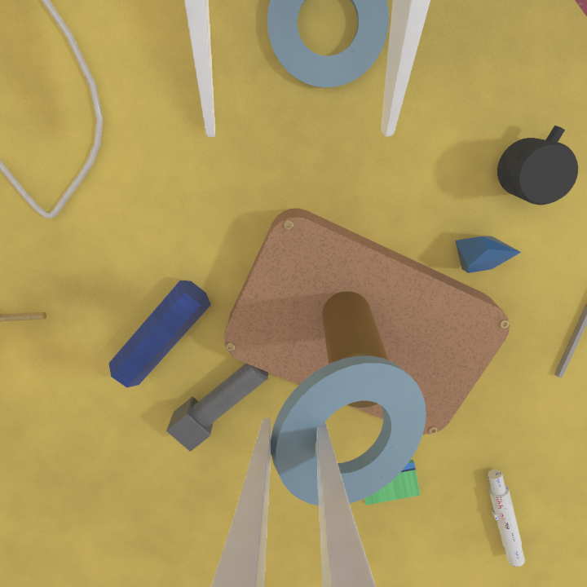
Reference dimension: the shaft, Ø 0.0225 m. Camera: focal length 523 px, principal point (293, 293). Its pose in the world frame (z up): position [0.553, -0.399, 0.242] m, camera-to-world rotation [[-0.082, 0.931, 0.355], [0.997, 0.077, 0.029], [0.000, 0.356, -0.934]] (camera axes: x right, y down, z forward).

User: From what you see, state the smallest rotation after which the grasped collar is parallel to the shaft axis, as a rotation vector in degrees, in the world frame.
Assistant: [20, 1, 0]
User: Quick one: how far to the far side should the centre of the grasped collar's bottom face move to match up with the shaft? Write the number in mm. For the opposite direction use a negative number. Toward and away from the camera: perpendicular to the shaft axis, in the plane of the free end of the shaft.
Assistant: 2
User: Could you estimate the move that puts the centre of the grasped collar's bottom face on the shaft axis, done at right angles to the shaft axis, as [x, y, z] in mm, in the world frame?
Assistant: [-0.6, 8.1, 0.0]
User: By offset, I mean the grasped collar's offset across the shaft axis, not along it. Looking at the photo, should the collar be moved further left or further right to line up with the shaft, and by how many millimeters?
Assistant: Further right, 8 mm
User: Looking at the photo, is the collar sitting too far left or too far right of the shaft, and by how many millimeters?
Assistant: Too far left, 8 mm
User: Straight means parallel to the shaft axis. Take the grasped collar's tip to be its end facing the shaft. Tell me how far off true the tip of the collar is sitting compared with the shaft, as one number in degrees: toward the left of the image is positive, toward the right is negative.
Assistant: 19.9°
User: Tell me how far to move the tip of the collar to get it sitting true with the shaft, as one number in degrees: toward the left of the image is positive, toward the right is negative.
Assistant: -19.9°
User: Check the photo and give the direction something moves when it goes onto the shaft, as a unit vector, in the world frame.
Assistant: [0.00, 0.00, -1.00]
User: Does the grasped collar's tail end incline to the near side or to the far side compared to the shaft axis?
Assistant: far side
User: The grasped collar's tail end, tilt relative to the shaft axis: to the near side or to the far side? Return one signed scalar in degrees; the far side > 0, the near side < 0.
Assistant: 4.7
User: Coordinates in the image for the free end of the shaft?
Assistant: (362, 380)
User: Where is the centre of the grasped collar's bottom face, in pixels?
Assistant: (347, 428)
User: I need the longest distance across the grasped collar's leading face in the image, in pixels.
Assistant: 162
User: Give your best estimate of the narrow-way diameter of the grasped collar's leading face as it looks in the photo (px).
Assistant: 121
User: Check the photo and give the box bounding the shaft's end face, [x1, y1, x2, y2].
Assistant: [331, 352, 393, 407]
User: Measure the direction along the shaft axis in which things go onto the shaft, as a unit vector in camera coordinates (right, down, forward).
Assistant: [0.00, -0.36, 0.93]
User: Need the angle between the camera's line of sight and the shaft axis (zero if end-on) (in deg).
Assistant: 31.1
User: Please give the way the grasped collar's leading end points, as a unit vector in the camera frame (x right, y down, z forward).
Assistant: [-0.35, -0.34, 0.87]
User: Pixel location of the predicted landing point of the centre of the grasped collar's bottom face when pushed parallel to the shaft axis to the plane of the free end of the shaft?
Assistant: (339, 380)
